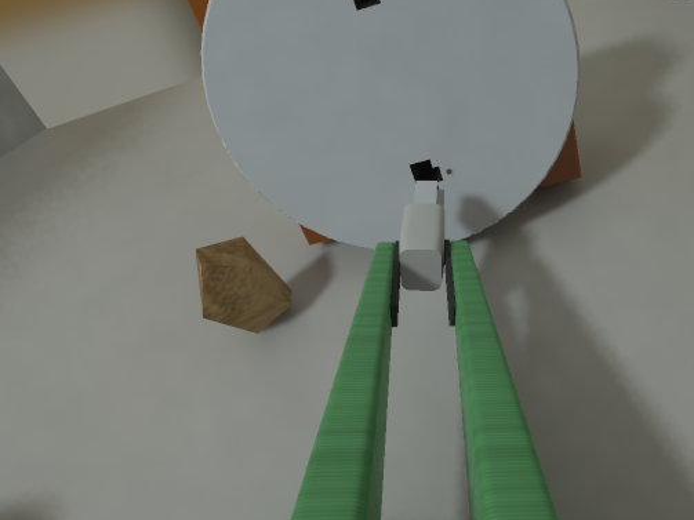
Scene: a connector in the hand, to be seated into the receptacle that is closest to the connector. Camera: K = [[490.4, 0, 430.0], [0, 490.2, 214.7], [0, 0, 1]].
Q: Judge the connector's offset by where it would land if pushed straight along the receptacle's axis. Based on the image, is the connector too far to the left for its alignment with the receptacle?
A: No
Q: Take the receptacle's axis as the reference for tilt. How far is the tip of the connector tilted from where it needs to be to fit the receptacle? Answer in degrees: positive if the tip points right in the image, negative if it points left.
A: +2.7°
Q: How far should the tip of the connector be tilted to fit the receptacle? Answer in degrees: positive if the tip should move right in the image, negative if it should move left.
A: -2.7°
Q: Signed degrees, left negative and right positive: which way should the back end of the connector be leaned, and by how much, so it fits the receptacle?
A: +2.7°
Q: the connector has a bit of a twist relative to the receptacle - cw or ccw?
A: cw
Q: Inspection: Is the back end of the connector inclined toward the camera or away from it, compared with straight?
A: The back end is inclined 5.4° away from the camera.
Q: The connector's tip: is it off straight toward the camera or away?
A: Toward, by 5.4°.
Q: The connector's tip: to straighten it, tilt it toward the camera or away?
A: Away, by 5.4°.
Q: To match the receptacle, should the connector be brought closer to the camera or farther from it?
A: Farther
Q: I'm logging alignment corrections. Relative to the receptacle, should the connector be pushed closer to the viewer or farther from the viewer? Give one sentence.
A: It should be pushed farther from the viewer.
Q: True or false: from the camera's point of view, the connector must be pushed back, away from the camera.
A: True
